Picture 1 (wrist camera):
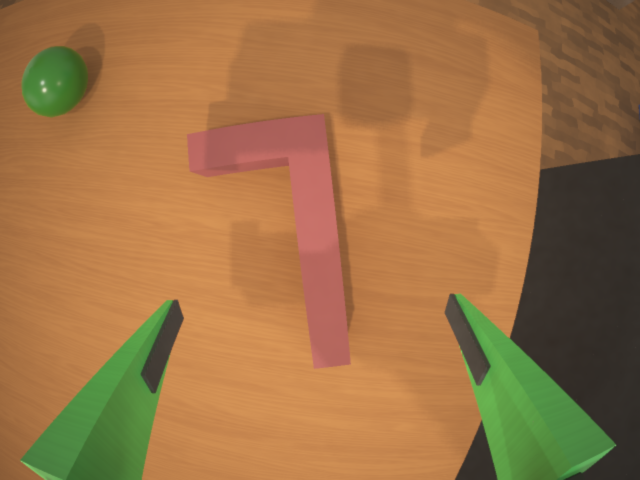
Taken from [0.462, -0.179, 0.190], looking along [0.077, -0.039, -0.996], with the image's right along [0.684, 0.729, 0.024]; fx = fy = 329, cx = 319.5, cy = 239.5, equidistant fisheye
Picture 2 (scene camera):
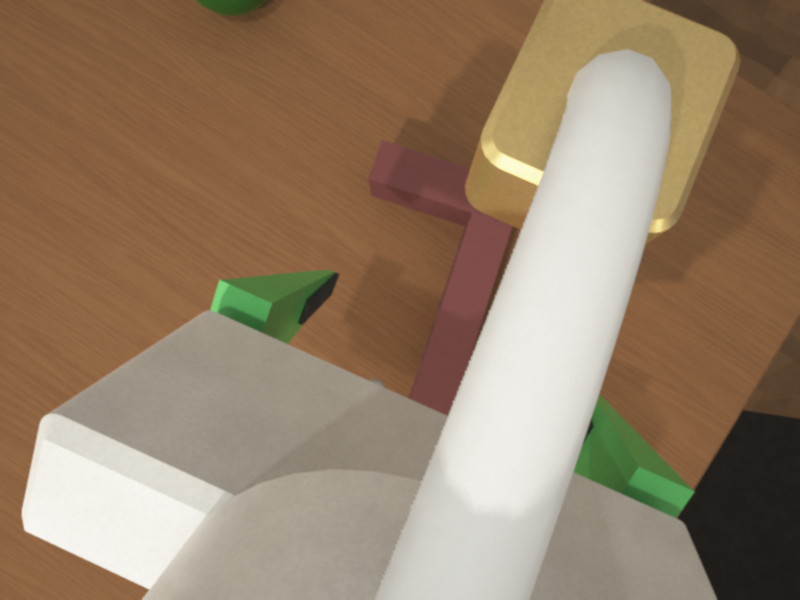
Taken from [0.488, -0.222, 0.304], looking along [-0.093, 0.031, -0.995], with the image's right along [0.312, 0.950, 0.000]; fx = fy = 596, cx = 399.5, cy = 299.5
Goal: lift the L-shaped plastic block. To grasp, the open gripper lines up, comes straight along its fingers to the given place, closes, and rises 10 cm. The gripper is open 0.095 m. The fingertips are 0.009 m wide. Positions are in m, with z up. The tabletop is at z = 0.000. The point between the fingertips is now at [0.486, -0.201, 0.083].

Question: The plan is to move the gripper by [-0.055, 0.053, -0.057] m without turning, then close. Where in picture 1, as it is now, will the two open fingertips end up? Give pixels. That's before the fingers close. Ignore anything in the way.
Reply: [223, 130] and [405, 127]

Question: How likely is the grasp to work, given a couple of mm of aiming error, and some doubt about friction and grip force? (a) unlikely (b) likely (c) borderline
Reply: a

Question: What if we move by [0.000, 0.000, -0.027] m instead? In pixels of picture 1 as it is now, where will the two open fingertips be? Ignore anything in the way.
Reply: [203, 290] and [422, 286]

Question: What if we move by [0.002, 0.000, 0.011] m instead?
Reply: [172, 321] and [461, 314]

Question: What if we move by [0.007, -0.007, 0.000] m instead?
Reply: [185, 334] and [445, 328]

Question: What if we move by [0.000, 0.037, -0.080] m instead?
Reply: [277, 226] and [438, 224]
